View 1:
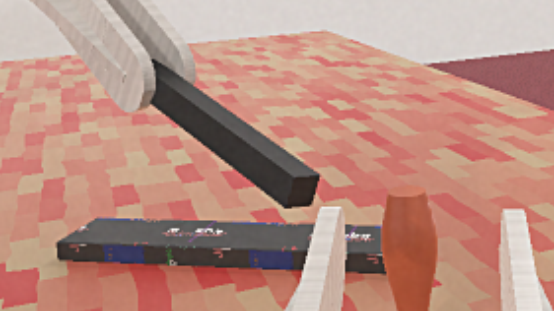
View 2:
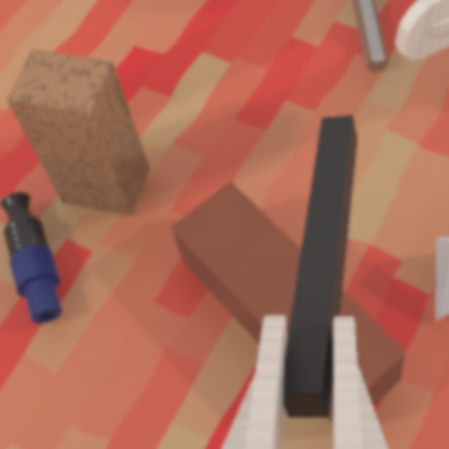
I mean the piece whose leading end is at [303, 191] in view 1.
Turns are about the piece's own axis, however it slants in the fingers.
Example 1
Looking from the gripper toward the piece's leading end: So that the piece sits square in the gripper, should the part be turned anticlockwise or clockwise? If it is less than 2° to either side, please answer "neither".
Clockwise

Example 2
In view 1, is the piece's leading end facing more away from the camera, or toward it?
Toward
